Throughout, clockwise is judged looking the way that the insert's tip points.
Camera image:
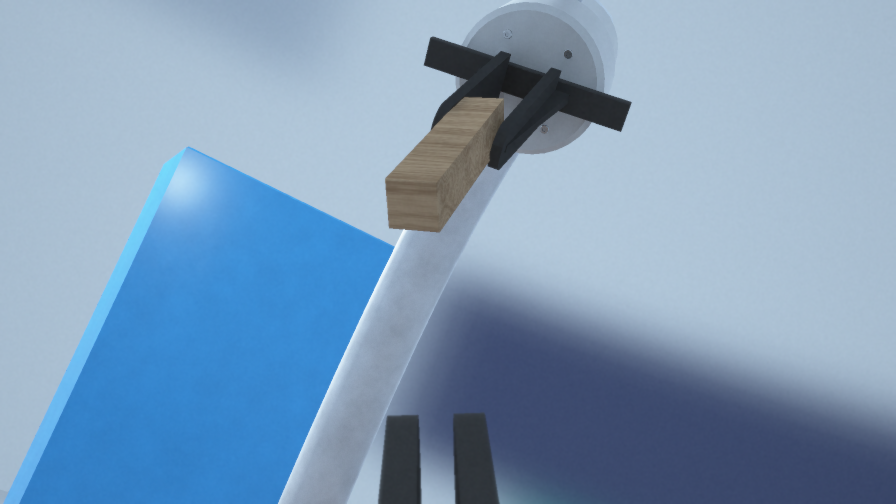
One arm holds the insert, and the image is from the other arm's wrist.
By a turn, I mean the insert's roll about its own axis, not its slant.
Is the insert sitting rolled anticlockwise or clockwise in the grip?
Clockwise

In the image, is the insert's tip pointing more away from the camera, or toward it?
Toward

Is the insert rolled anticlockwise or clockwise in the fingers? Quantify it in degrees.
Clockwise, 16°
